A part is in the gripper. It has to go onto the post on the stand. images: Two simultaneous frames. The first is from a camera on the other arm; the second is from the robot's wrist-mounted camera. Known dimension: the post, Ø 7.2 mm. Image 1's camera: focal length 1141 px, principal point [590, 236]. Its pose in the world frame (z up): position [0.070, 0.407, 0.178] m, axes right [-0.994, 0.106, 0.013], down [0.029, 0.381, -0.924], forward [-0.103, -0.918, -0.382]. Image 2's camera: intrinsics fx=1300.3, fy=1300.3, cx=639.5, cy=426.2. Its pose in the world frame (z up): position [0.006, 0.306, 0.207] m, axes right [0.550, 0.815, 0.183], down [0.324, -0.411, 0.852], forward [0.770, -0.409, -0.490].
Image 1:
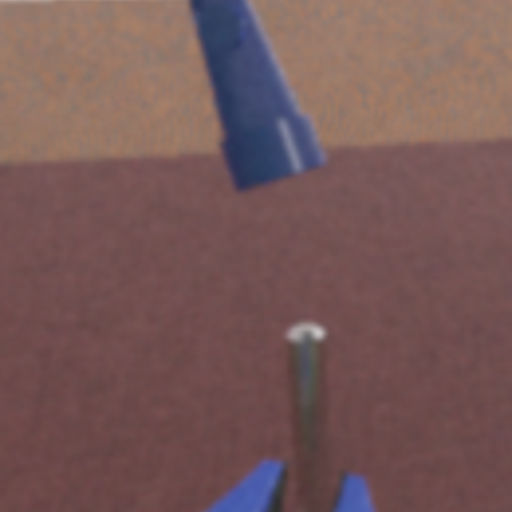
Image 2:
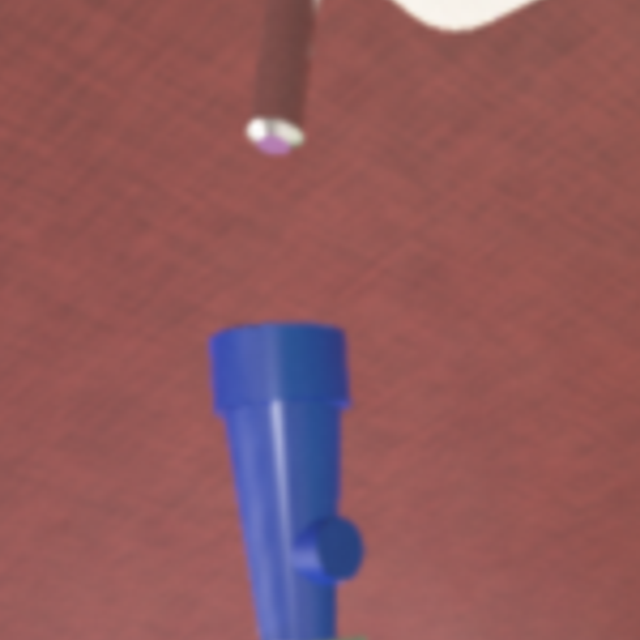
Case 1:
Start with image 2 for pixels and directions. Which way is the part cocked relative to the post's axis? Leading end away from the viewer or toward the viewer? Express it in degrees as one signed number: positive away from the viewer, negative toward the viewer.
-14
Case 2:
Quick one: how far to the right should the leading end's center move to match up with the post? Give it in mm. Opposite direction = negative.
-3.5
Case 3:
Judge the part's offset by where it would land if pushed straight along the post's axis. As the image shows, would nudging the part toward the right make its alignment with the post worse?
Yes
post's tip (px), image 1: [305, 328]
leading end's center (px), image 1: [282, 179]
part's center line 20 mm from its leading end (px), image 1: [244, 73]
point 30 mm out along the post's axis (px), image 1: [296, 170]
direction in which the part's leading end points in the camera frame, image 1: [0.31, 0.94, 0.12]
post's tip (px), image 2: [273, 144]
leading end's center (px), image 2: [278, 335]
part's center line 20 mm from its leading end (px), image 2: [289, 491]
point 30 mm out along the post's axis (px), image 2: [248, 342]
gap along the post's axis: 28.9 mm
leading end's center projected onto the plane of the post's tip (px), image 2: [301, 145]
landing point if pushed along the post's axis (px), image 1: [290, 332]
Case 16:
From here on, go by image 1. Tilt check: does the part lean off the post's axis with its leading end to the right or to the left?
right
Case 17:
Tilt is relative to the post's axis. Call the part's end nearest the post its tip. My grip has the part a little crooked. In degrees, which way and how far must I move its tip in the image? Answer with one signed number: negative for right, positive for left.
16°
